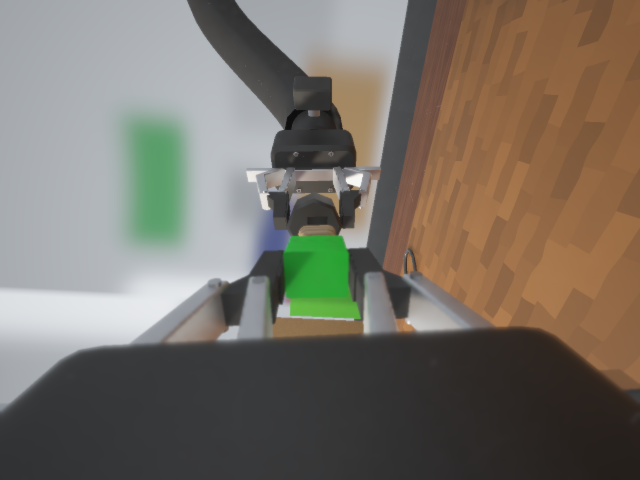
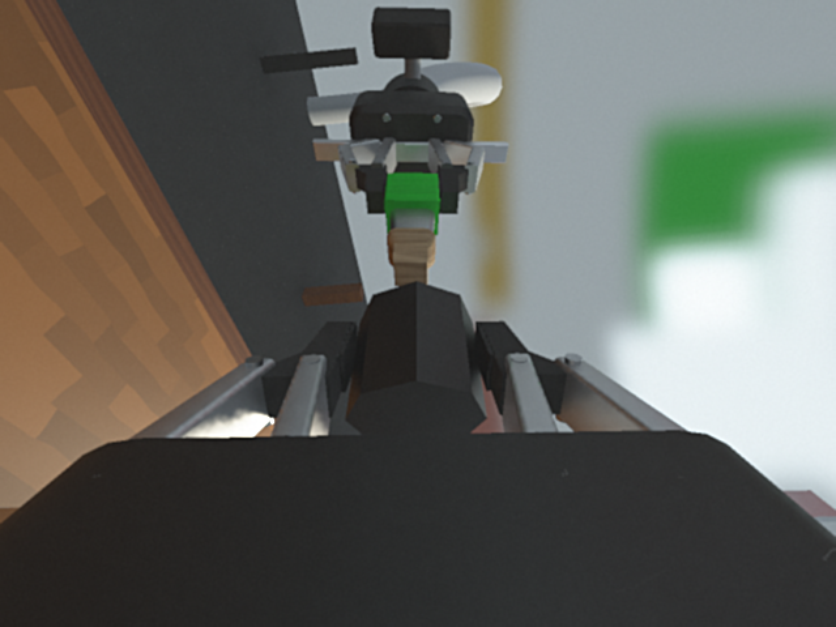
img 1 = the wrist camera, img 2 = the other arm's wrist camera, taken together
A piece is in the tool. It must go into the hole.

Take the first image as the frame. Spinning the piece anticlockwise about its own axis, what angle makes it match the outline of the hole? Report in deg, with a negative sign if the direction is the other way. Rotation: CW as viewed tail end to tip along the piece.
0
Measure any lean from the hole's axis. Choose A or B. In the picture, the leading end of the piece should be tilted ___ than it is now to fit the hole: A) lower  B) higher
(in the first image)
B
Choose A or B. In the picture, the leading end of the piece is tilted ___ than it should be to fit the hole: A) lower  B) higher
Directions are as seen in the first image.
A
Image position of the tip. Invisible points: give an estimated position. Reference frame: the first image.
(317, 235)
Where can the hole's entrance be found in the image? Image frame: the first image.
(317, 226)
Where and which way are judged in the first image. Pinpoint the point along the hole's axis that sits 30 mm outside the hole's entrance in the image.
(317, 237)
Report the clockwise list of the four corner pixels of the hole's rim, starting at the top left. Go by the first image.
(307, 216), (327, 216), (327, 235), (308, 236)
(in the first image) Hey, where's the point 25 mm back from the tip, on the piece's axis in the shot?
(317, 246)
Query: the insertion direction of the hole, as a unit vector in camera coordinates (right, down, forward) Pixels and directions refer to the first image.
[-0.04, -0.28, 0.96]
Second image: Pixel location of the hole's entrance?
(409, 317)
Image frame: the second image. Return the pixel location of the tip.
(410, 274)
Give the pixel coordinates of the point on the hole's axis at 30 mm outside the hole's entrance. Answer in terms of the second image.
(410, 268)
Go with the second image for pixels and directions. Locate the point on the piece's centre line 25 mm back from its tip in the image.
(411, 239)
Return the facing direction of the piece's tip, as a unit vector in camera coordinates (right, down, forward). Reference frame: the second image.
[0.02, 0.75, -0.67]
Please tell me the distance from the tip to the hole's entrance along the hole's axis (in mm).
25.6
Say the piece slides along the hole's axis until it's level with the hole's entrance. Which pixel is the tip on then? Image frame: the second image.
(410, 317)
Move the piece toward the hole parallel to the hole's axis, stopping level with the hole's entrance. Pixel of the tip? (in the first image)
(317, 226)
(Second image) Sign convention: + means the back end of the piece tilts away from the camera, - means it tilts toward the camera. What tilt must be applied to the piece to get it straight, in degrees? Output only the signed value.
+2
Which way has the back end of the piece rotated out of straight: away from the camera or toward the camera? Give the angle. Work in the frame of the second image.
Toward the camera, 2°
